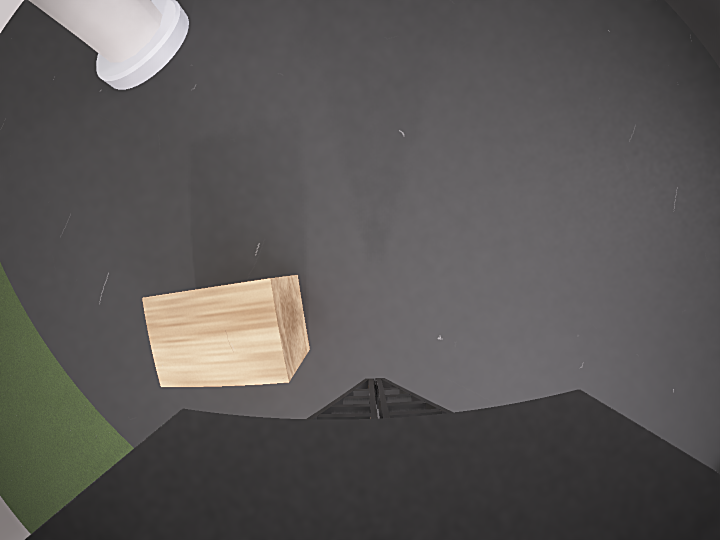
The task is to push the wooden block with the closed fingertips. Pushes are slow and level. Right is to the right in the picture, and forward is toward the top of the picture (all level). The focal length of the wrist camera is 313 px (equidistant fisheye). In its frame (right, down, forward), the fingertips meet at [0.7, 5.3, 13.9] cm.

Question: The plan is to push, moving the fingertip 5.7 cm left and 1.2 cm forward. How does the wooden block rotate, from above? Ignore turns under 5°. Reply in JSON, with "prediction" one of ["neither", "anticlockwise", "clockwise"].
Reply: {"prediction": "clockwise"}
